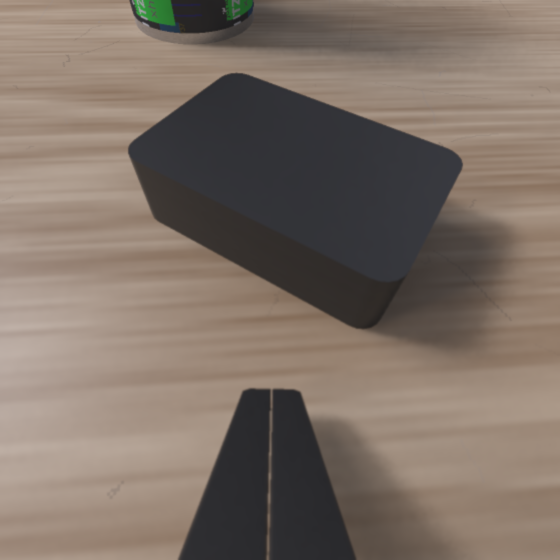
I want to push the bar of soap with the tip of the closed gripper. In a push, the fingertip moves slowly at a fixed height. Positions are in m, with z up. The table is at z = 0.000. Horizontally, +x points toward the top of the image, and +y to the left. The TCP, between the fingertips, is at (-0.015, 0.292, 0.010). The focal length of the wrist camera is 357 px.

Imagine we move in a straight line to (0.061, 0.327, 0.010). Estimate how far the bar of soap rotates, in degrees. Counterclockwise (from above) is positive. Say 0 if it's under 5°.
-19

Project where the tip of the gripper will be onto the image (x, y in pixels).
(168, 162)
